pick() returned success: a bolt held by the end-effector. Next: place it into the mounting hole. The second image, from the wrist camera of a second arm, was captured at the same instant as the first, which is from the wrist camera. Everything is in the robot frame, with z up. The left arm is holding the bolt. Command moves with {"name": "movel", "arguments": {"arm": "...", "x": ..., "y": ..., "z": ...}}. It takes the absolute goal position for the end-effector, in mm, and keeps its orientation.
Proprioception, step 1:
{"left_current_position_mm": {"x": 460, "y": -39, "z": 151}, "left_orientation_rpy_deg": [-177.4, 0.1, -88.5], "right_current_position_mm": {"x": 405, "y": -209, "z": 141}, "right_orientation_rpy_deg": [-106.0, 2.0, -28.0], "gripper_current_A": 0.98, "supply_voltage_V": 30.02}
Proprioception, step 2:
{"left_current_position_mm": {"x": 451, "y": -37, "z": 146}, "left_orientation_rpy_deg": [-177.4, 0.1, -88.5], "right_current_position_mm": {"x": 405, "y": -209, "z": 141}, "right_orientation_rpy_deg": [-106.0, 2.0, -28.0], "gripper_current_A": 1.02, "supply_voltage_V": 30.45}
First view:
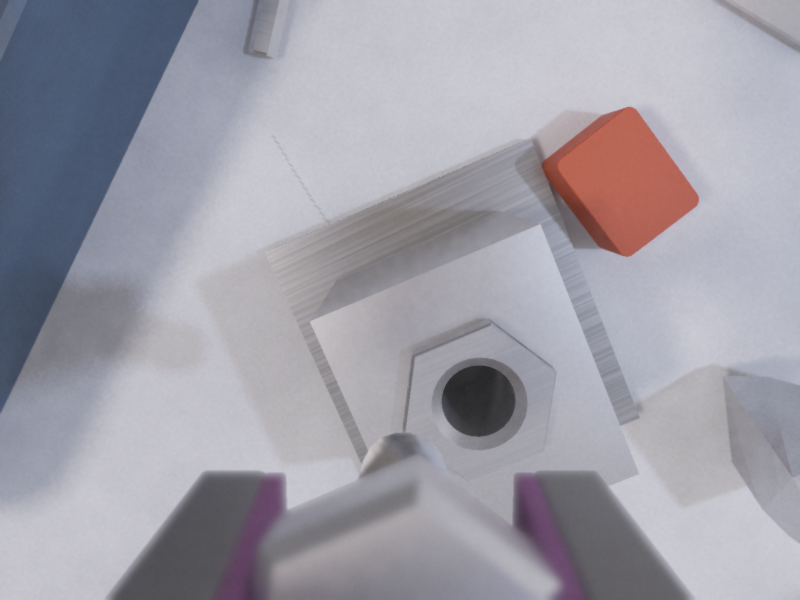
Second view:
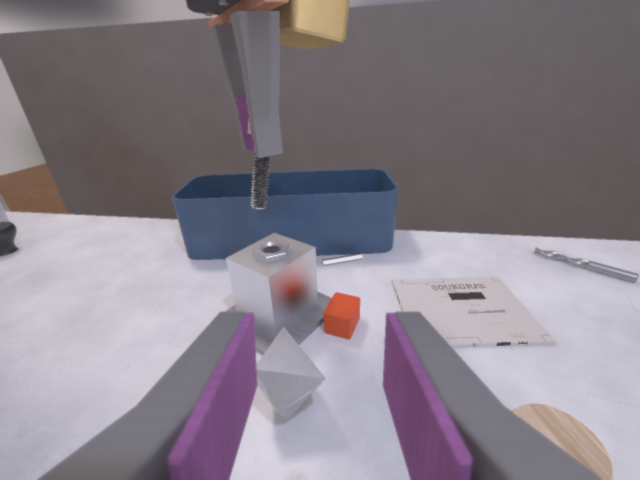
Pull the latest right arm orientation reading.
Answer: [-106.0, 2.0, -28.0]
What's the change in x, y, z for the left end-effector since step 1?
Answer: {"x": -9, "y": 2, "z": -5}
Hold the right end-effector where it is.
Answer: {"name": "movel", "arguments": {"arm": "right", "x": 405, "y": -209, "z": 141}}
